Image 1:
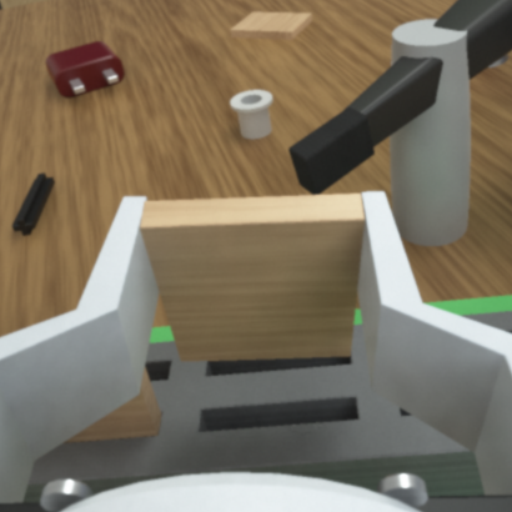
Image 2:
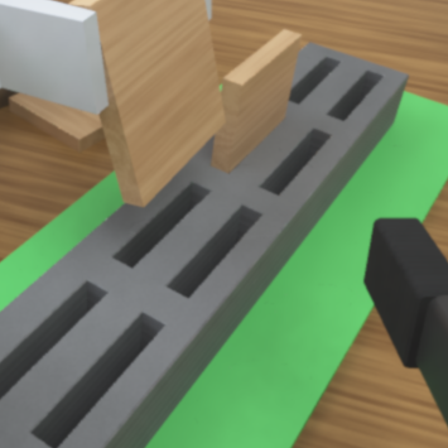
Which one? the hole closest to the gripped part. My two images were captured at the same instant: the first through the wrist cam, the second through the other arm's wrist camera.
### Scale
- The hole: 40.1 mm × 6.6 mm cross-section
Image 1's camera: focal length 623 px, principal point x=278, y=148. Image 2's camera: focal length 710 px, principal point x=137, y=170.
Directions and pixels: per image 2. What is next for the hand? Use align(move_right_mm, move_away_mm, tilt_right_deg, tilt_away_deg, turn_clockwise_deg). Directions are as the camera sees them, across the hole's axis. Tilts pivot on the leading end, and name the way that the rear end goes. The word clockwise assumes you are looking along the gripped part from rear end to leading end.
align(-1.8, 0.9, 15, -3, 0)
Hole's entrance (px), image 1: x=277, y=413
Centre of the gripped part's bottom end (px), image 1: x=265, y=347
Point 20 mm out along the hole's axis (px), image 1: x=267, y=359
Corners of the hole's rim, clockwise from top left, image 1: x=200, y=408, x=355, y=396, x=358, y=418, x=198, y=431
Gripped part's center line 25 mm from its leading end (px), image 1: x=260, y=289
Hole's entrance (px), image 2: x=164, y=221
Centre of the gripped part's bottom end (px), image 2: x=177, y=160
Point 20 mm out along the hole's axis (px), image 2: x=170, y=163
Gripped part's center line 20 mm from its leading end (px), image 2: x=162, y=92
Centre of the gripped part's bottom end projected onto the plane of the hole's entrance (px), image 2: x=171, y=224
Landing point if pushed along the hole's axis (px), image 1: x=277, y=406
